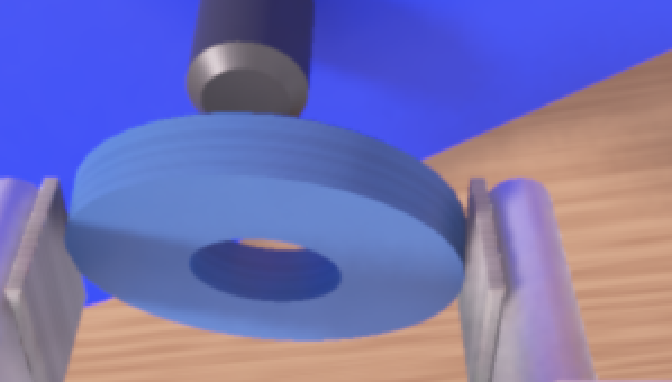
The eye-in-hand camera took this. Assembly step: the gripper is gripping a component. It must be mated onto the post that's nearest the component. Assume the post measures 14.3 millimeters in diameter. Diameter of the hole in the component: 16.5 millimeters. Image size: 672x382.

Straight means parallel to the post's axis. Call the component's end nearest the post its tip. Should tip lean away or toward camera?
away
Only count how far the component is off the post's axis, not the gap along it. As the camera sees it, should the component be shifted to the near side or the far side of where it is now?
the near side
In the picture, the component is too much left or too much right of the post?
Too much right
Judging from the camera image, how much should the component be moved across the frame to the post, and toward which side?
4.2 mm toward the left
